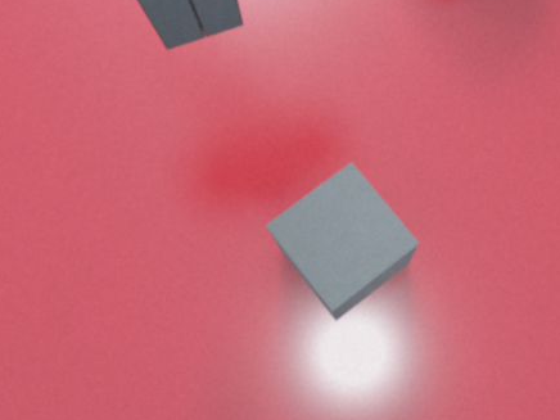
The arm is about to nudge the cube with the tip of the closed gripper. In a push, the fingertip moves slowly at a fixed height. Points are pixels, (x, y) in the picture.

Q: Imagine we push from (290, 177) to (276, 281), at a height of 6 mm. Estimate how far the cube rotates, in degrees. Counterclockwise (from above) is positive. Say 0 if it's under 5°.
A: 38

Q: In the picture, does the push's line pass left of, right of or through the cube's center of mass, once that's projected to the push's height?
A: Left of it

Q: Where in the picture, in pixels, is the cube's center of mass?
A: (343, 246)
